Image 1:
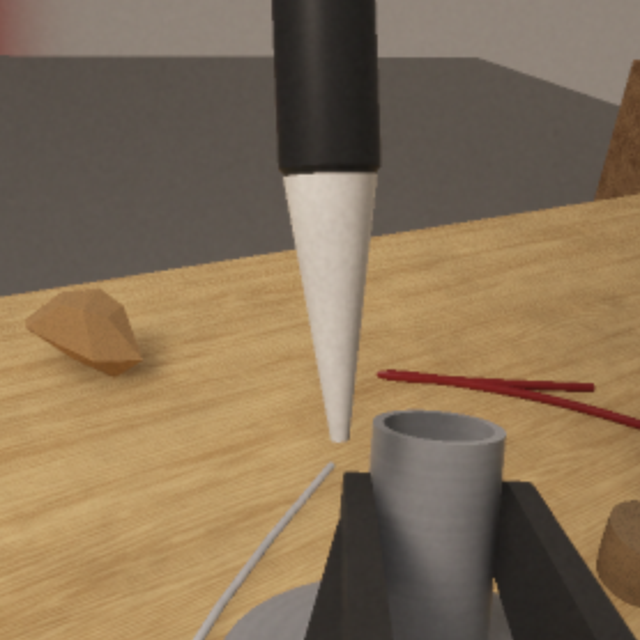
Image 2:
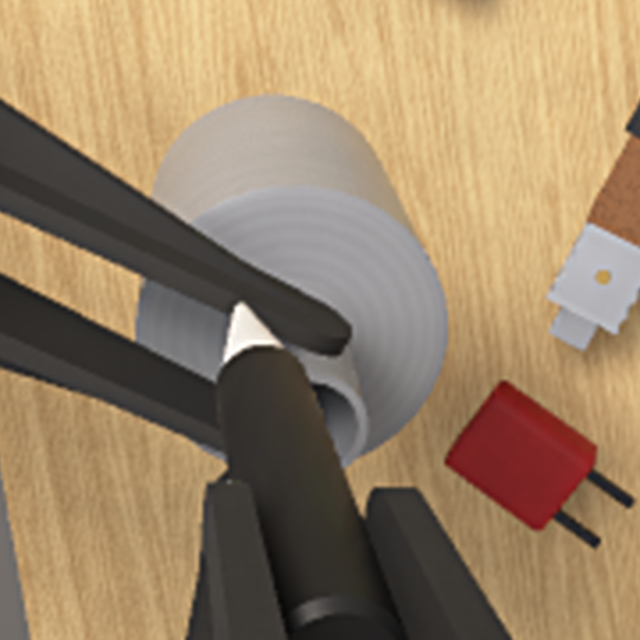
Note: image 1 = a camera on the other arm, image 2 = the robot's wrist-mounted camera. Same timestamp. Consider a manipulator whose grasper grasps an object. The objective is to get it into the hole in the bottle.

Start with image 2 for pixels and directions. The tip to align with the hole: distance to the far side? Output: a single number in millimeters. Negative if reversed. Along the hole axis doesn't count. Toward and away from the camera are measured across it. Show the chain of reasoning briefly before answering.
Image 2: tip at (241, 311), hole at (308, 427)
Image 1: tip at (340, 439), hole at (438, 426)
Let g be the gap along the axis, d the offset away from image 2's camera, and s the offset to the right in image 2
s ≈ -8.4 mm
In image 2 it looks -20.0 mm out along the axis: 0.49 g + 0.87 d + 0.04 s = -20.0
In image 1 it looks -2.9 mm out along the axis: 0.97 g + 0.16 d + 0.18 s = -2.9
Solving: g = 2.5 mm, d = -24.0 mm
So: 24.0
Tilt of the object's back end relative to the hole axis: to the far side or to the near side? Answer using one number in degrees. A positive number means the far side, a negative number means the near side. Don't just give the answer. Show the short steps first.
If it were straight, the object would be seen about 23° from end-on
It's seen about 18° from end-on
Its back end leans 23 - 18 = 5° to the near side, so its tip points to the far side
So: -5
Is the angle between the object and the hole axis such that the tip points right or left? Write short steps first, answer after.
Tip at (241, 311)
50 mm back along its center line: (275, 436)
If it were straight, that would be at (254, 473)
The difference has a component of 25.2 px right
At about 8.15 px/mm, that's 25.2 / 8.15 = 3.1 mm
Its back end leans asin(3.1 / 50) = 4° that way, so its tip points left
So: left
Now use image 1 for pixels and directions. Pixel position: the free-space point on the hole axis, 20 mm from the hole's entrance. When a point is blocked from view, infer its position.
(449, 297)
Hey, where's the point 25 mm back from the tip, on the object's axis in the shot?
(332, 243)
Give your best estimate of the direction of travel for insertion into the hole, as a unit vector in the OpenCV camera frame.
[-0.07, 1.00, 0.05]
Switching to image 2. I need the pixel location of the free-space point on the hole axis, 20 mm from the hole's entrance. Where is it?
(319, 491)
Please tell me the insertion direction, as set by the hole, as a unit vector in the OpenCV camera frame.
[-0.01, -0.29, 0.96]
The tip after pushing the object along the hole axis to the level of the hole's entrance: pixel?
(240, 305)
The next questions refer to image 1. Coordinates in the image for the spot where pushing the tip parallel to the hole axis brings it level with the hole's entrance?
(338, 458)
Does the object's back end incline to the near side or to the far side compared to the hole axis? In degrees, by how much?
0°
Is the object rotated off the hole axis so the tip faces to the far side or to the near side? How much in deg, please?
0°
